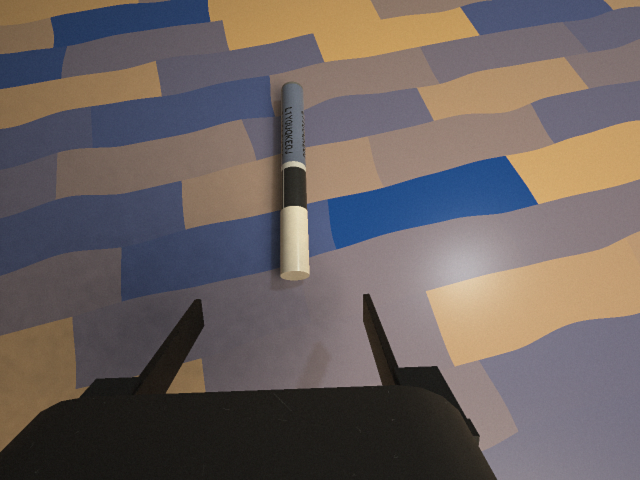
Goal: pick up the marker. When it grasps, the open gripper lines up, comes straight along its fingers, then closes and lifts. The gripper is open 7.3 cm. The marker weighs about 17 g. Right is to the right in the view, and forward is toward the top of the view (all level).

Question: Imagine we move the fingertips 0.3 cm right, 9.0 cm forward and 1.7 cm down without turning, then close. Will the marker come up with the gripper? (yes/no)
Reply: no

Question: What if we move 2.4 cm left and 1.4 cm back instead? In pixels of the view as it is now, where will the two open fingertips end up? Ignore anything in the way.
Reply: (142, 344) and (309, 339)

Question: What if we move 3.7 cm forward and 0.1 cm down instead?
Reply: (214, 240) and (358, 236)

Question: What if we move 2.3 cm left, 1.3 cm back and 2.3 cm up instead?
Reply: (120, 331) and (311, 325)

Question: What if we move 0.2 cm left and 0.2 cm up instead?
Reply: (197, 311) and (358, 306)

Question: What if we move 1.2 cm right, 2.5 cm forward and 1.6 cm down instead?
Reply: (242, 271) and (380, 267)
